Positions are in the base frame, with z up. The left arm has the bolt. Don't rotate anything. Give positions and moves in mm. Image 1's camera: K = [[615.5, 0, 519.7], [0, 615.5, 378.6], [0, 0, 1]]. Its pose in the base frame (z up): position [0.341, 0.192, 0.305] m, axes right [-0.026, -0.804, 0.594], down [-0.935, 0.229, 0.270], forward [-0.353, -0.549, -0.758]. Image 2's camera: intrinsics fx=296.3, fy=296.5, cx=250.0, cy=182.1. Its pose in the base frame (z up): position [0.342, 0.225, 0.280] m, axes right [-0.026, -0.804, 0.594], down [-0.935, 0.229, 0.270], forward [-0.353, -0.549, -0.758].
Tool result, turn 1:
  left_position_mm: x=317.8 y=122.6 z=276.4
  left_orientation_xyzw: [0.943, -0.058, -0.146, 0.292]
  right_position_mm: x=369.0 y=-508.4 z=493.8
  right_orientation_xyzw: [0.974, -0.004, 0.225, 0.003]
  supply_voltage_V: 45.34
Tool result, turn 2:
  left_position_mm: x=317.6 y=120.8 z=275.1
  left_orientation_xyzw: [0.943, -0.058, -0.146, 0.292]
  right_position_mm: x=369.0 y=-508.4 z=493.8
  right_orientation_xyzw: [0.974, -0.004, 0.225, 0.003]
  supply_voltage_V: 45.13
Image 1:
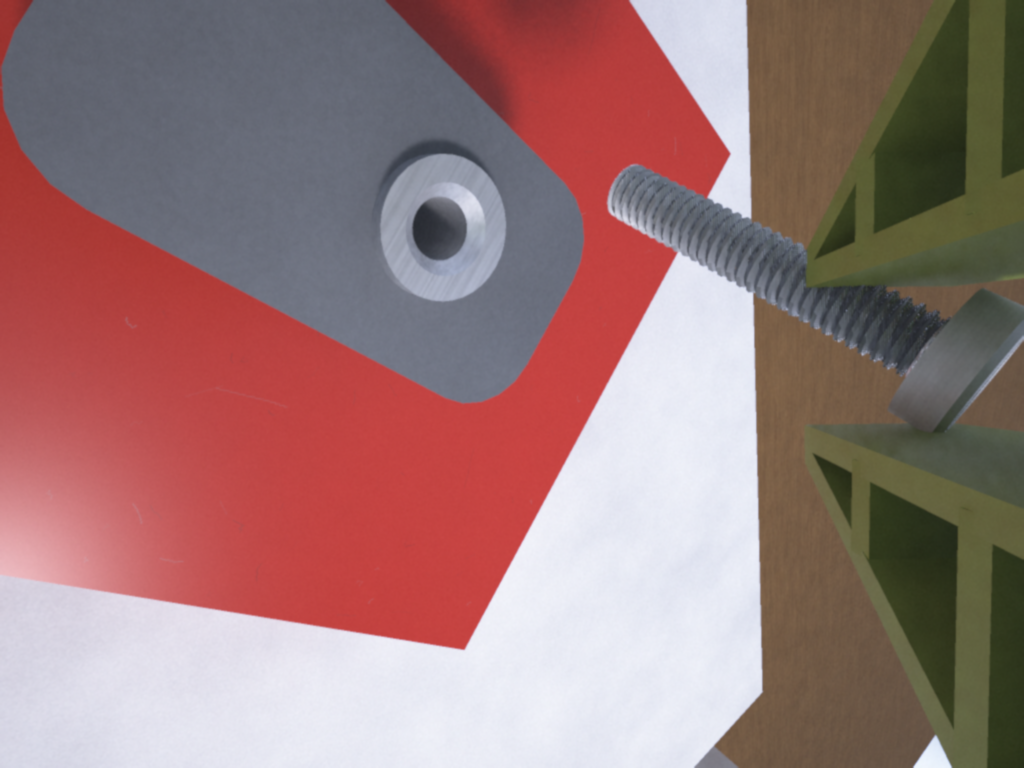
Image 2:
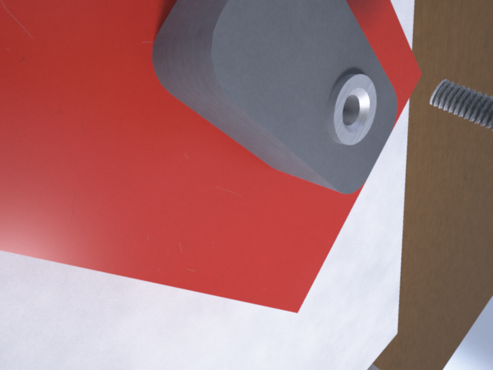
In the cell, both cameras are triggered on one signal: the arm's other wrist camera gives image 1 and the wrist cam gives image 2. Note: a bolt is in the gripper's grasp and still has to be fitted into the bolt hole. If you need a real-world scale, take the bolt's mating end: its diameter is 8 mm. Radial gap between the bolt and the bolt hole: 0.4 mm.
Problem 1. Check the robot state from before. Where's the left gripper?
x=317.6 y=120.8 z=275.1

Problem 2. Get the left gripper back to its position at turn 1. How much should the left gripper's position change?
x=0.2 y=1.8 z=1.3

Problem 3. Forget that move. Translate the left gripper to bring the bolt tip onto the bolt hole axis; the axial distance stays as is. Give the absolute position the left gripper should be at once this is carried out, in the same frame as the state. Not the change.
x=313.3 y=144.1 z=275.1
